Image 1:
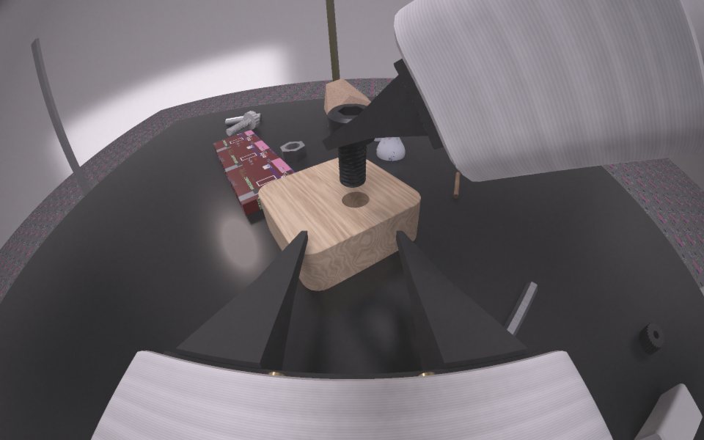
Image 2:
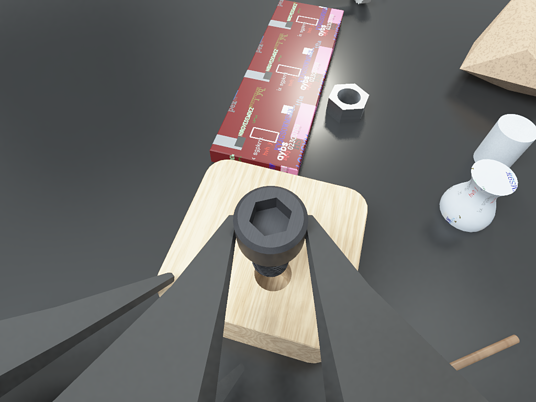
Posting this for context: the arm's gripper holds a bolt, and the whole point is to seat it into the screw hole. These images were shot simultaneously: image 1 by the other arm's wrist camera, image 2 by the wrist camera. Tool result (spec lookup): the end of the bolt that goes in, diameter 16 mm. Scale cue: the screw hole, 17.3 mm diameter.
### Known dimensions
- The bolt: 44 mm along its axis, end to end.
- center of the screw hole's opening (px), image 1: (355, 199)
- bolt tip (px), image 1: (352, 180)
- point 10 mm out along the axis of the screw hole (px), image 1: (354, 186)
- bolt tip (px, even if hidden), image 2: (270, 259)
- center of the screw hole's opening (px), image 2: (273, 273)
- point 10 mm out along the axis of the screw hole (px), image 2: (273, 264)
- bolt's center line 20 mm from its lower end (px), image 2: (270, 242)
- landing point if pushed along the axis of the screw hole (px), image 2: (269, 273)
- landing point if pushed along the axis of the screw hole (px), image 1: (354, 200)
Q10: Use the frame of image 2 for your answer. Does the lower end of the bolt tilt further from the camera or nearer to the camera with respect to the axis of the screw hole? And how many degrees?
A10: further, 5.3 degrees
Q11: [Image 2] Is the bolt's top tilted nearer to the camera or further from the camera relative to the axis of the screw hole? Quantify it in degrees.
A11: nearer, 5.3 degrees
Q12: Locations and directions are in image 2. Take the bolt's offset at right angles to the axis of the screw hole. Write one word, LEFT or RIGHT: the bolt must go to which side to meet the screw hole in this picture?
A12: RIGHT
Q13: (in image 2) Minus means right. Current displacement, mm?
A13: 1.5 mm
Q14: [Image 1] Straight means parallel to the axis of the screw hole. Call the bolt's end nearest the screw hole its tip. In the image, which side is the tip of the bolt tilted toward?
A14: Left
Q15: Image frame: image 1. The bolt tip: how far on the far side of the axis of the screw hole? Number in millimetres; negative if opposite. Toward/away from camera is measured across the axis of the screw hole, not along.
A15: -1.1
